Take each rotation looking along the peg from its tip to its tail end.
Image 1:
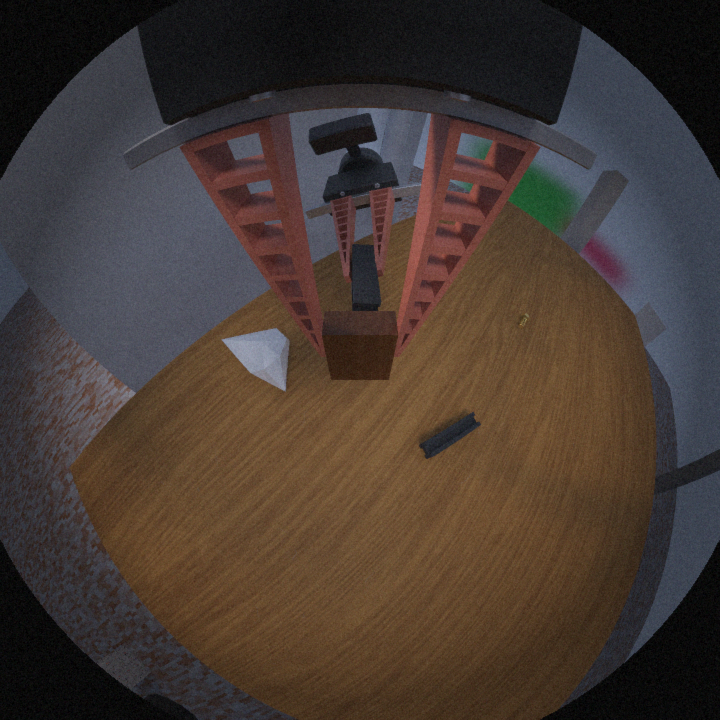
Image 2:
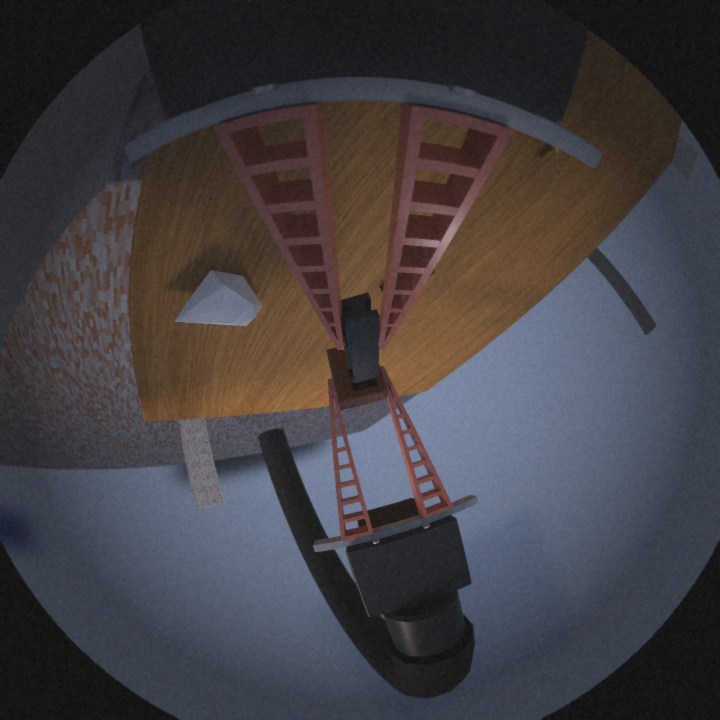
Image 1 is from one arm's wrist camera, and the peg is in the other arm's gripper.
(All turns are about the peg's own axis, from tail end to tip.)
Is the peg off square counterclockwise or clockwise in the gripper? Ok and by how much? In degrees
19° clockwise
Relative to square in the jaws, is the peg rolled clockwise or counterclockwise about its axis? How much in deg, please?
19° clockwise
